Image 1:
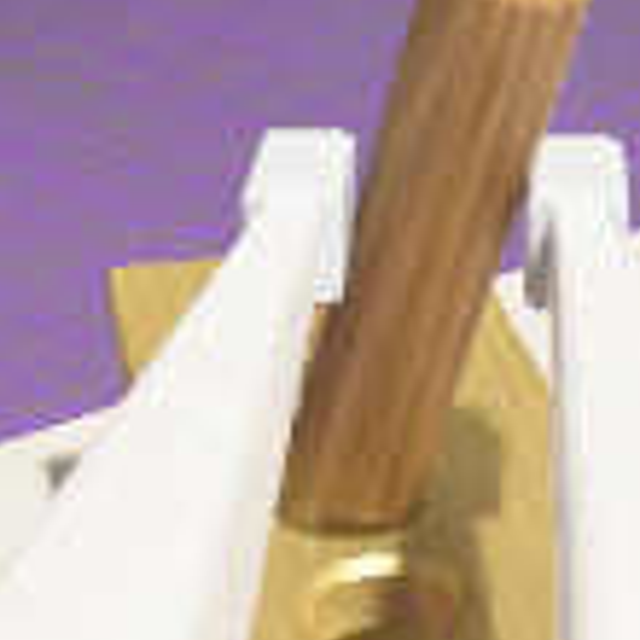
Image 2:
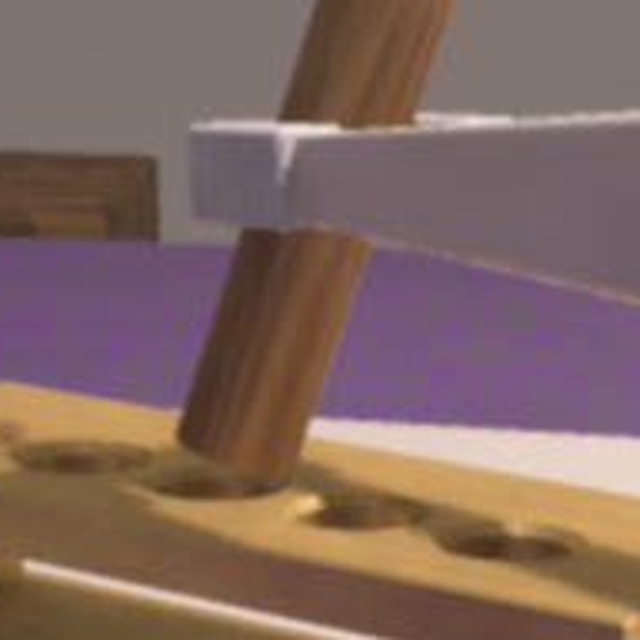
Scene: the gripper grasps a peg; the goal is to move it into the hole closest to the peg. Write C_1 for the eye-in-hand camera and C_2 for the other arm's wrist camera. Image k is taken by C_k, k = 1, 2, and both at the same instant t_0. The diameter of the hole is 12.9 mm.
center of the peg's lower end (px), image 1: (354, 473)
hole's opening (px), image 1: (346, 494)
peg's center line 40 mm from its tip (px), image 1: (467, 110)
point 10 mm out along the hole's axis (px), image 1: (345, 397)
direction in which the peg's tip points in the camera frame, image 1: [-0.29, 0.76, 0.58]
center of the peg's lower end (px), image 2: (234, 453)
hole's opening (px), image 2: (216, 483)
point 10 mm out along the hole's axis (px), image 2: (214, 388)
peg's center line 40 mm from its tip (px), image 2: (358, 81)
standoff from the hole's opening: 3 mm
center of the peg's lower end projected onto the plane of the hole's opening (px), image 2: (234, 485)
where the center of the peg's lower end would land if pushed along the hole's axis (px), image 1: (355, 506)

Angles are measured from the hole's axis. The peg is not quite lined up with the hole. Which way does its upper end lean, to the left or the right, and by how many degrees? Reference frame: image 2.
To the right, 18°

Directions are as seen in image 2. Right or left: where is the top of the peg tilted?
right

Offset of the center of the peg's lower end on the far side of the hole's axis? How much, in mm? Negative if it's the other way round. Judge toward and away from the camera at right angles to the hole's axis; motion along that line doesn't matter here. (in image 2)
-1

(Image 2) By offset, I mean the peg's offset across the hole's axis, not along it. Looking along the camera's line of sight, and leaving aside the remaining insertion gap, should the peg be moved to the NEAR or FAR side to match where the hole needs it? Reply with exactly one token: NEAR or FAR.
FAR

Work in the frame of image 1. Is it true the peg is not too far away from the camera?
Yes

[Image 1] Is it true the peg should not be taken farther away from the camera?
No
